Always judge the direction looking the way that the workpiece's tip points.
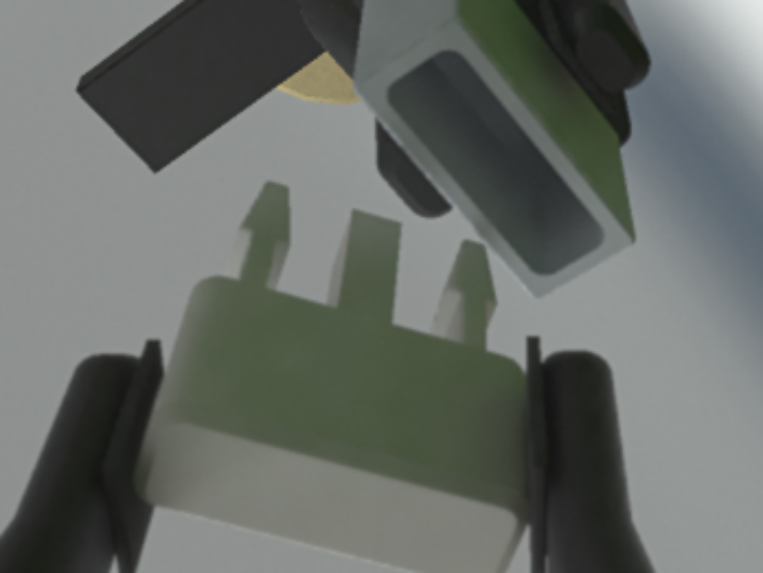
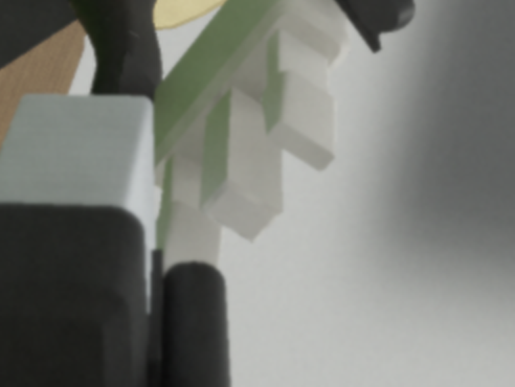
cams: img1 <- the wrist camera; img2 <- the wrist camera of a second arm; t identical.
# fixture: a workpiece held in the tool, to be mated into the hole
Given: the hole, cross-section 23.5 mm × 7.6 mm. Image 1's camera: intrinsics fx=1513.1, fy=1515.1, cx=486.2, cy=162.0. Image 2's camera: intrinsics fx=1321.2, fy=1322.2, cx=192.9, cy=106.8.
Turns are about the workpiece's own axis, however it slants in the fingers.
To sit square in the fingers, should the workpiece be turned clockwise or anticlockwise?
anticlockwise
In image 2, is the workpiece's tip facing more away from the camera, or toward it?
toward
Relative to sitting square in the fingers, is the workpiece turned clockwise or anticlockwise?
clockwise
